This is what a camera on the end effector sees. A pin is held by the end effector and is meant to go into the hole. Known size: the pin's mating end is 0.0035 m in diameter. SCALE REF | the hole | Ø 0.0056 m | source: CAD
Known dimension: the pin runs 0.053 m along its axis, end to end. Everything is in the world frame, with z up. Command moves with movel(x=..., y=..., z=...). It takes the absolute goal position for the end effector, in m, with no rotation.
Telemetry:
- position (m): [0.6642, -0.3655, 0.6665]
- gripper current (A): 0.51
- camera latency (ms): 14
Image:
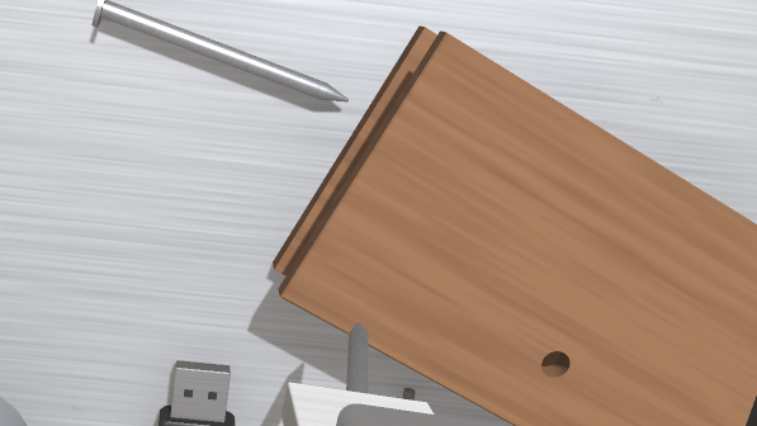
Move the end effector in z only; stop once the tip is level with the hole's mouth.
movel(x=0.6642, y=-0.3655, z=0.6595)
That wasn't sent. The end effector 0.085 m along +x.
movel(x=0.7492, y=-0.3655, z=0.6665)
